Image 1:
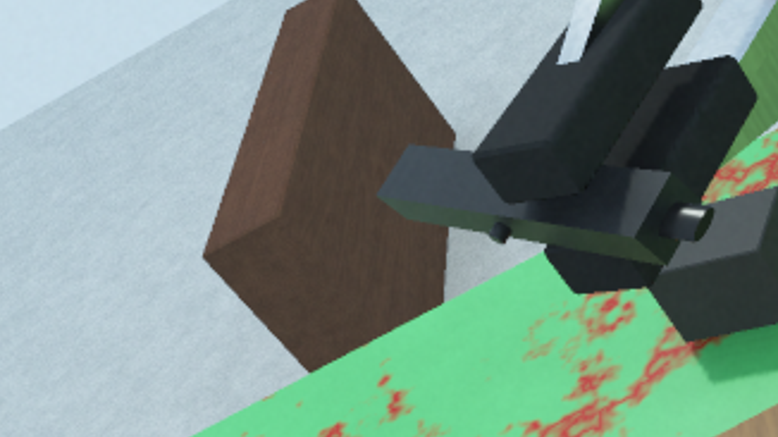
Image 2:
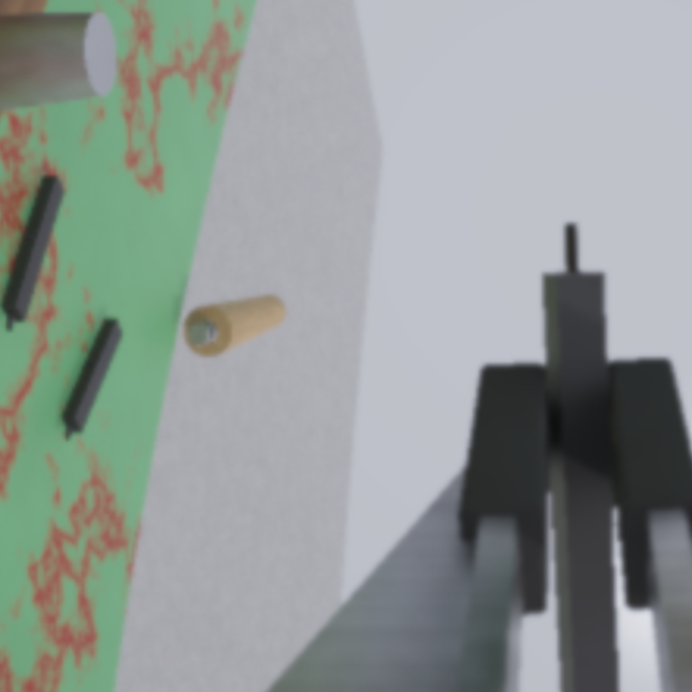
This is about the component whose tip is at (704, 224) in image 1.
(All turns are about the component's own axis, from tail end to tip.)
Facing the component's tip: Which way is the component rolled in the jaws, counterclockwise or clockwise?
counterclockwise
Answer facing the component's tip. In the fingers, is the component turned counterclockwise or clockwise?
counterclockwise
